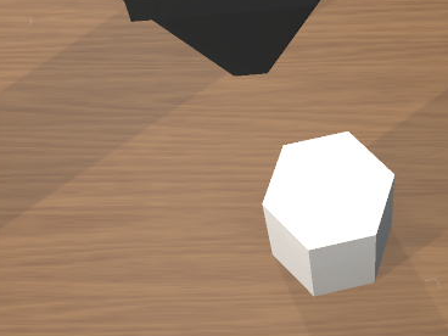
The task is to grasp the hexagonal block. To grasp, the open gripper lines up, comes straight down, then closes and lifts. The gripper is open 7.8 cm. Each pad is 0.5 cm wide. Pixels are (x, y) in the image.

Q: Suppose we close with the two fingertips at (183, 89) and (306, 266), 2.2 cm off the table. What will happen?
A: A finger hits the hexagonal block on the way in.
